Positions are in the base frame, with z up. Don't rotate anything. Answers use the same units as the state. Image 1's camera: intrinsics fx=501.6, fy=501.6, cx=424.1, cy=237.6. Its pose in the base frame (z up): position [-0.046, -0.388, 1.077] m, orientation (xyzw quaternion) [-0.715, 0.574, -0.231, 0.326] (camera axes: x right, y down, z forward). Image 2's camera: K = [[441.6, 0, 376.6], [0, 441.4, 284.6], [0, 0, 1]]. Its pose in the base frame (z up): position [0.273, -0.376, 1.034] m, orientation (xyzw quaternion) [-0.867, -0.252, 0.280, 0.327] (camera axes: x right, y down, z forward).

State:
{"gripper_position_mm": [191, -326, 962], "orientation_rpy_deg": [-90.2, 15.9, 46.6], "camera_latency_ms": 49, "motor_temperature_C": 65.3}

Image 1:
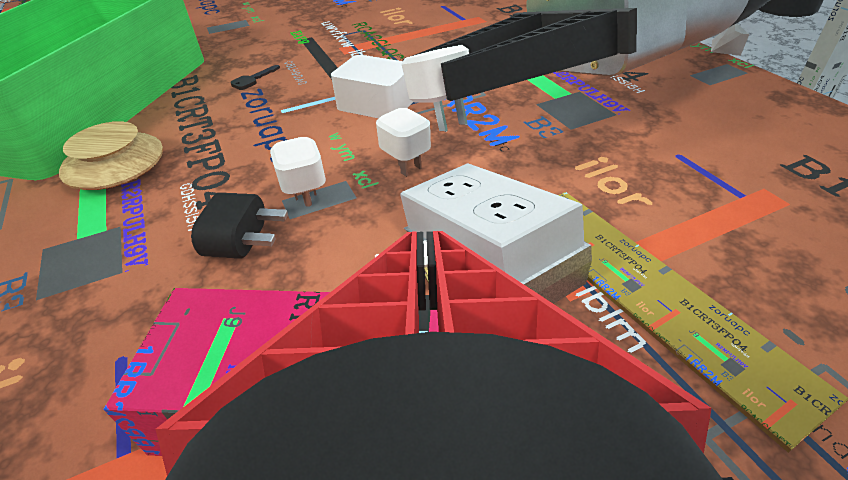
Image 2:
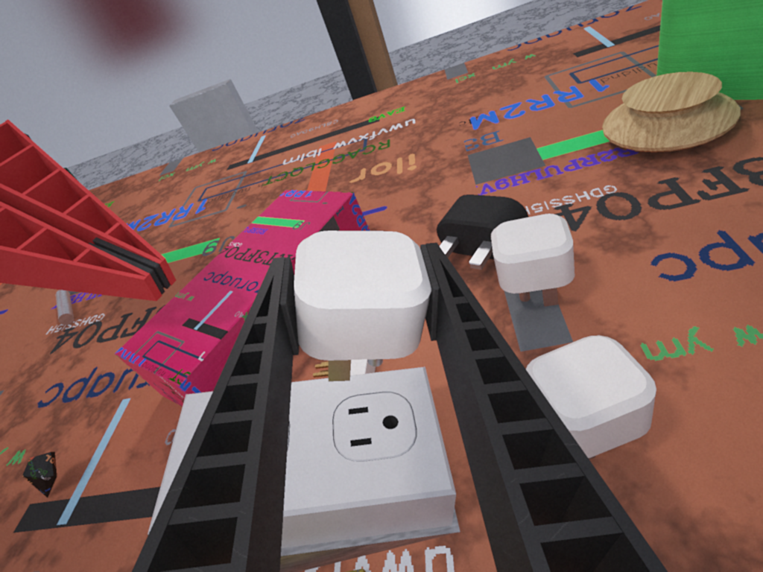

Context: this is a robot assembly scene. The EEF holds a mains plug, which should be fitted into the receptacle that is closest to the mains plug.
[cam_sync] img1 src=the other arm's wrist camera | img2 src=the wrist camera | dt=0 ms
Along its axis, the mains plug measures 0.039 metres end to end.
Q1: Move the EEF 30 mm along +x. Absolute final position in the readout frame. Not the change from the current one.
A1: [221, -326, 962]
